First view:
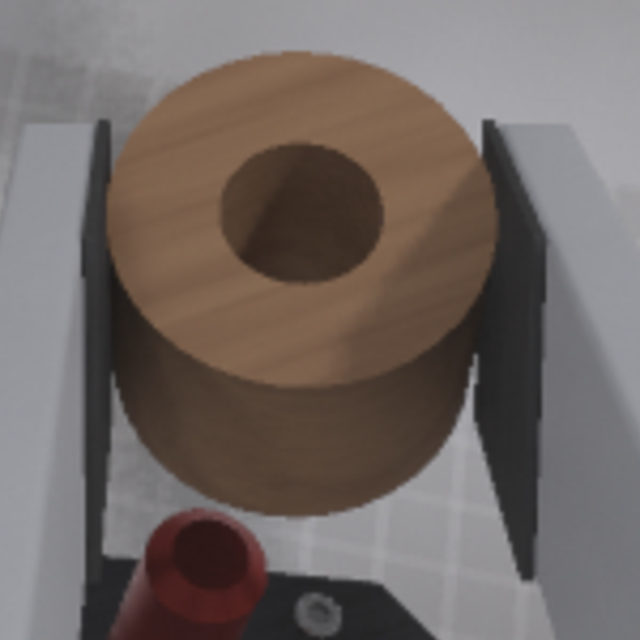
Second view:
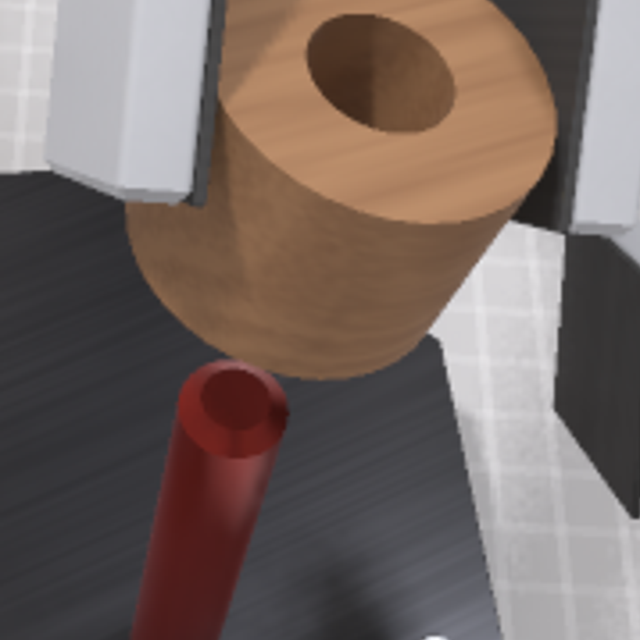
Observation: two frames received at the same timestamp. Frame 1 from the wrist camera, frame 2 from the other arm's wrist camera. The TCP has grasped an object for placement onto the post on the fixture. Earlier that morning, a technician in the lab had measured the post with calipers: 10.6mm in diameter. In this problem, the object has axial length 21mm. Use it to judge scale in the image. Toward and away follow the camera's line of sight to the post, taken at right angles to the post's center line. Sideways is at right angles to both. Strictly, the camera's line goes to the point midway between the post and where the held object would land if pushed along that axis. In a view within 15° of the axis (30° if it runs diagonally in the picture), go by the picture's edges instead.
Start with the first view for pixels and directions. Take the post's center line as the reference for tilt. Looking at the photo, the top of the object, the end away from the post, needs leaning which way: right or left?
right
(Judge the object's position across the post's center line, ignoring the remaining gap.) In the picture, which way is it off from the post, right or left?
left
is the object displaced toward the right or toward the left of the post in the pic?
toward the left
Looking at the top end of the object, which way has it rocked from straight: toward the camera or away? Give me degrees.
Toward the camera, 7°
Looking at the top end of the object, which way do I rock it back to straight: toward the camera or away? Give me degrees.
Away from the camera, 7°
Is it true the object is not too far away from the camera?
No
